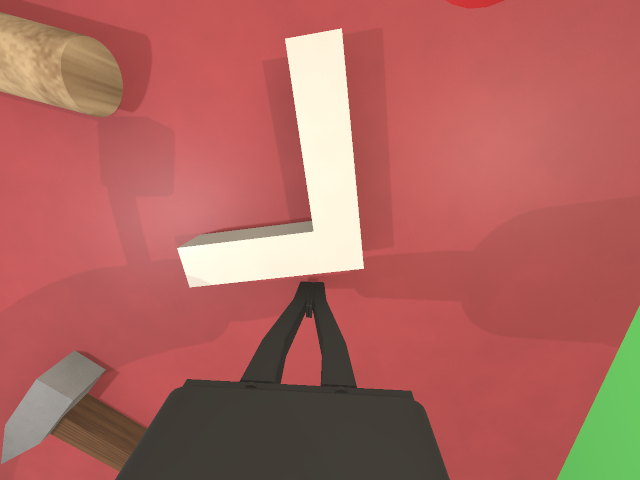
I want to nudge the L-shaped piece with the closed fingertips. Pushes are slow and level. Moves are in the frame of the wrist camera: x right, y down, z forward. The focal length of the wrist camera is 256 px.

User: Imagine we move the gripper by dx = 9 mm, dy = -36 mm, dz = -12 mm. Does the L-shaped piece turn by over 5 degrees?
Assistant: Yes

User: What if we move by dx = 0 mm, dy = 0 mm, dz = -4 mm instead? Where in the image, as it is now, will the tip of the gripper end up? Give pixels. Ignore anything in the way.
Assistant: (311, 288)

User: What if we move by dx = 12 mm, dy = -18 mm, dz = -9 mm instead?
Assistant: (329, 263)

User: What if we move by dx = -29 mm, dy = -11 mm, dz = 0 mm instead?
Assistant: (271, 272)
